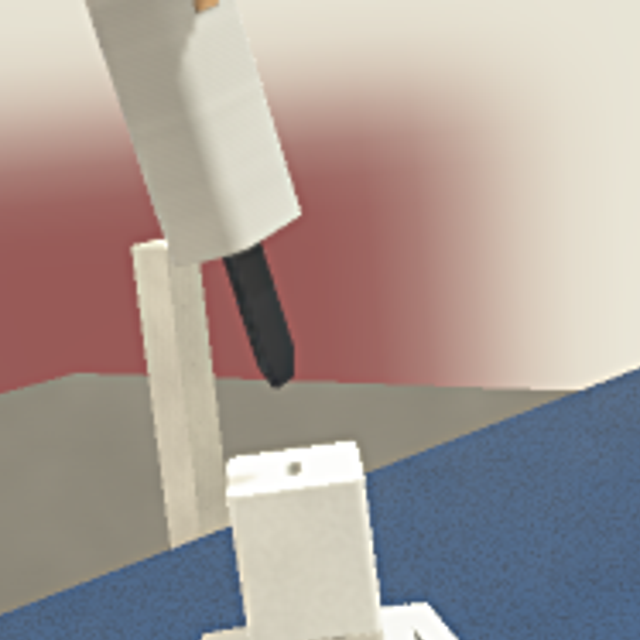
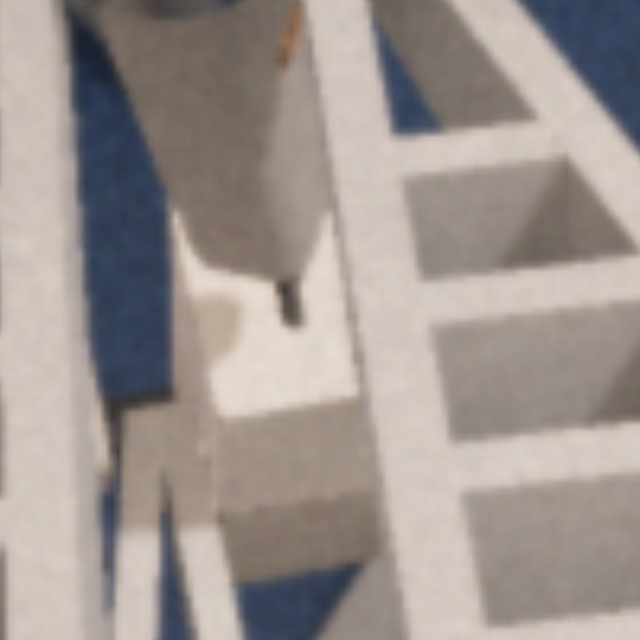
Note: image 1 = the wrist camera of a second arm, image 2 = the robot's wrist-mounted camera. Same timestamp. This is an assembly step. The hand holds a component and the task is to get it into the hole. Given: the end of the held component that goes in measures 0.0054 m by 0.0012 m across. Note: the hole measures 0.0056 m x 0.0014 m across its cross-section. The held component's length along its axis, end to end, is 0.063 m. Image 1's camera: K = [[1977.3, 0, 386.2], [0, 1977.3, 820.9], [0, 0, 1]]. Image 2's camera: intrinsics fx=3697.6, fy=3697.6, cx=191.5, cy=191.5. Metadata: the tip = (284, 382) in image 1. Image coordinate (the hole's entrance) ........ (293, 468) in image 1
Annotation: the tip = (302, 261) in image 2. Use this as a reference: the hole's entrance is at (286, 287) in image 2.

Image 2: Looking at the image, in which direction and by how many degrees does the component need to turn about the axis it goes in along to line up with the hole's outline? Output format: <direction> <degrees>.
counterclockwise 28
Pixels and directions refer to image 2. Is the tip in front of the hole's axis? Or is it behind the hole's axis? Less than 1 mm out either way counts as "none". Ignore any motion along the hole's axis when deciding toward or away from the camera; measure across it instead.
in front
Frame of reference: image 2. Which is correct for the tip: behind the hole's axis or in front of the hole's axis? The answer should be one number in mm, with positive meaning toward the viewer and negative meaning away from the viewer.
+2.4
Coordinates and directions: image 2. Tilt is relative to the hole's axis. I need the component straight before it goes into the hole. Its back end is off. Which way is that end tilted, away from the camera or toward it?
Toward the camera.
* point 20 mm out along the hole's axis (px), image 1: (258, 223)
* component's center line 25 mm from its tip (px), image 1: (183, 69)
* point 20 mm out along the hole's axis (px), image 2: (292, 111)
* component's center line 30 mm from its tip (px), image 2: (220, 16)
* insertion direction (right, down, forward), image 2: [0.01, 0.50, 0.87]
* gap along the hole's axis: 7.6 mm
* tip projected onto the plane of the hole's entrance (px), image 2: (300, 324)
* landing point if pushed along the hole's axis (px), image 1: (297, 474)
